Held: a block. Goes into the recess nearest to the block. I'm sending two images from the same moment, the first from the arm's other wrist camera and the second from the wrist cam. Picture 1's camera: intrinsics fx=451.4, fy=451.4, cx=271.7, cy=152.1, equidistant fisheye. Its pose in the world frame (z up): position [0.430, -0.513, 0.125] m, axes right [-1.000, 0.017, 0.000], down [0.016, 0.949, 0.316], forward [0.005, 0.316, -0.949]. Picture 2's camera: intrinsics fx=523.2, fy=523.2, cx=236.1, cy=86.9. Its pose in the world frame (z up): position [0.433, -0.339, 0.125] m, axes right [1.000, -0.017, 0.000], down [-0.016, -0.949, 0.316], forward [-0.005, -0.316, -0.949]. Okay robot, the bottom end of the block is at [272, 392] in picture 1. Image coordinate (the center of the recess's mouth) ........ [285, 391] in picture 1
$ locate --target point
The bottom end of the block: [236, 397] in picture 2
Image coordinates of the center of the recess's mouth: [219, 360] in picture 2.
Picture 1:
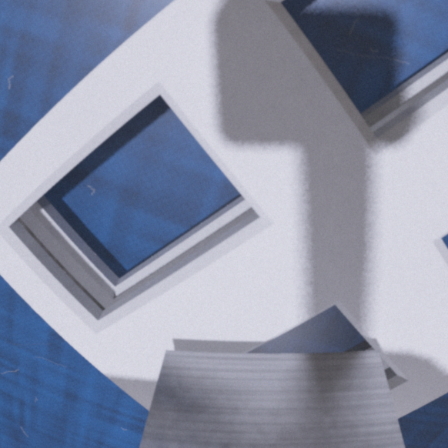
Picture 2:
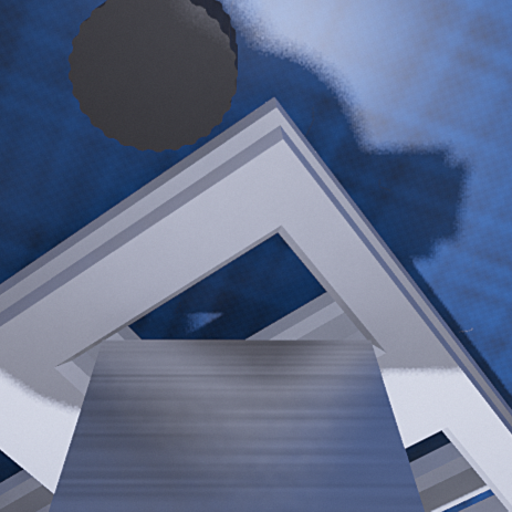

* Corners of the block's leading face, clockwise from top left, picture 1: [171, 350], [373, 350], [359, 421], [185, 421]
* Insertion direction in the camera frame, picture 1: [0.00, -0.32, 0.95]
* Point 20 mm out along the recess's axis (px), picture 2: [215, 462]
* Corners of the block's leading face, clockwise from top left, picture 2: [109, 340], [363, 340], [353, 450], [120, 450]
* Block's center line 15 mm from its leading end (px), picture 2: [236, 478]
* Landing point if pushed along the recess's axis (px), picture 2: [236, 378]
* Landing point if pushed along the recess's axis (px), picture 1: [272, 380]

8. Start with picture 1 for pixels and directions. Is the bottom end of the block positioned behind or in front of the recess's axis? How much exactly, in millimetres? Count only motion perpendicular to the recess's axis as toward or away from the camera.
In front, 4.7 mm

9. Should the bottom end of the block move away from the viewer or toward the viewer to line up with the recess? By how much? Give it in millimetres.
Away, 4.7 mm

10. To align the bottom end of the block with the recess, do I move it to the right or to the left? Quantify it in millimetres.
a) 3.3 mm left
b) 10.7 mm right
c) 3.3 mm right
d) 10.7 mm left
c

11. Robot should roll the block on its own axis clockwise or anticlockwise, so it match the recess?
anticlockwise

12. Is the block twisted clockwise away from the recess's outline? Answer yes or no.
Yes
